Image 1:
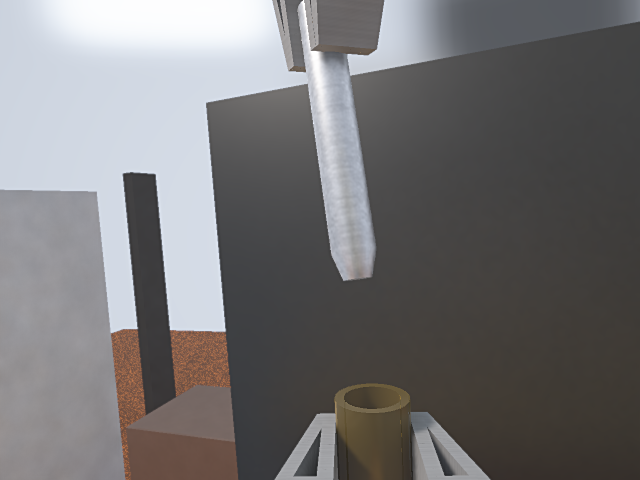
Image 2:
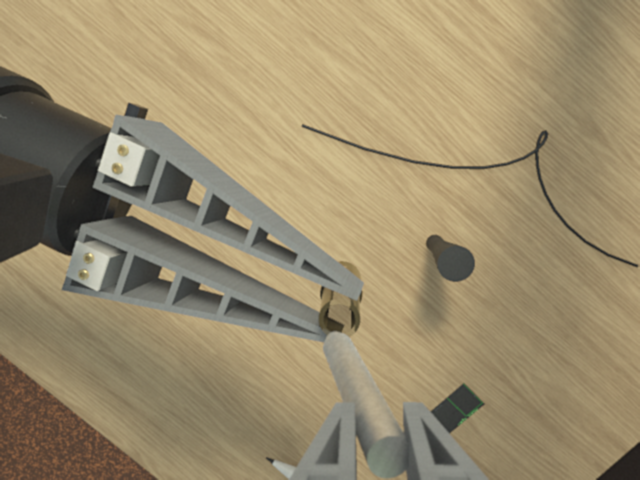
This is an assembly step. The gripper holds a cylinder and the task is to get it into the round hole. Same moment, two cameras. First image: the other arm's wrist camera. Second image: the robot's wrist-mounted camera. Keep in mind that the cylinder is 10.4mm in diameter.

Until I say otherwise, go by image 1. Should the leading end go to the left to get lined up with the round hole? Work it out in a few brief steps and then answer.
Leading end at (357, 278), round hole at (372, 397)
Gap along the axis ≈ 28.2 mm
Pushed straight in, it lands at (362, 400)
Its miss has a component of 9.4 px to the left
Scale that way ≈ 4.34 px/mm
Offset = 9.4 / 4.34 = 2.2 mm
Final answer: No

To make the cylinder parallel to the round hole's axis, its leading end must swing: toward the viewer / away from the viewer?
Away

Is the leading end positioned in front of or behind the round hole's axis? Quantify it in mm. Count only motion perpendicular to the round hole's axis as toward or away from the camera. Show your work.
Image 1: leading end at (357, 278), round hole at (372, 397)
Image 2: leading end at (334, 340), round hole at (339, 319)
Let g be the gap along the axis, d the offset away from image 1's camera, and s the offset to the right in image 1
s ≈ -2.2 mm
In image 1 it looks 25.4 mm out along the axis: 0.93 g + 0.37 d = 25.4
In image 2 it looks -1.1 mm across the axis (right is positive): 0.93 d - 0.36 s = -1.1
Solving: g = 28.1 mm, d = -2.0 mm
Final answer: 2.0 mm in front

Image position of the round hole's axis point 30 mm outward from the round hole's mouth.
(367, 269)

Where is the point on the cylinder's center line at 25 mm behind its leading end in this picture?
(342, 172)

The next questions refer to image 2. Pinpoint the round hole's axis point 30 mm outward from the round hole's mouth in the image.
(337, 349)

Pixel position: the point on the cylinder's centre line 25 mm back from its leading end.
(349, 371)

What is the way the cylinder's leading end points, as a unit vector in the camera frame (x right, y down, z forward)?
[-0.14, -0.18, 0.97]

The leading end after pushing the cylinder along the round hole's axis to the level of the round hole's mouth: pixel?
(337, 312)

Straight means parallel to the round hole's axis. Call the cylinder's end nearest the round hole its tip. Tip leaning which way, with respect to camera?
Away from the camera.

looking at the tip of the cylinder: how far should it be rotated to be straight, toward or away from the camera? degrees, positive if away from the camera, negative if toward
-2°
